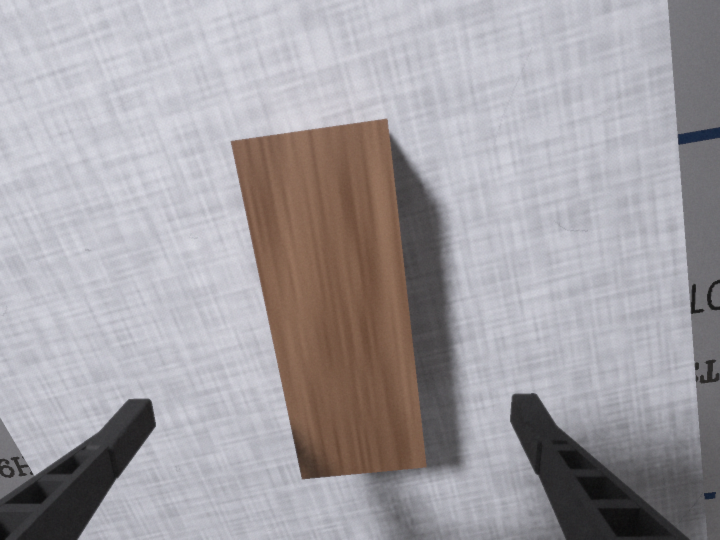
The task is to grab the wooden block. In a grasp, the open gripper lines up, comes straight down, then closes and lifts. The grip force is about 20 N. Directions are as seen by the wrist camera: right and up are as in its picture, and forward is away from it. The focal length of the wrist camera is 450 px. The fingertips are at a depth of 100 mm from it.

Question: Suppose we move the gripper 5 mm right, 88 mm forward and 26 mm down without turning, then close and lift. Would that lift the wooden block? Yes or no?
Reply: Yes

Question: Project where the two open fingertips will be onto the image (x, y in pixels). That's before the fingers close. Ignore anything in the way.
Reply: (262, 408) and (451, 405)

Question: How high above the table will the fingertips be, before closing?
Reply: 9 mm
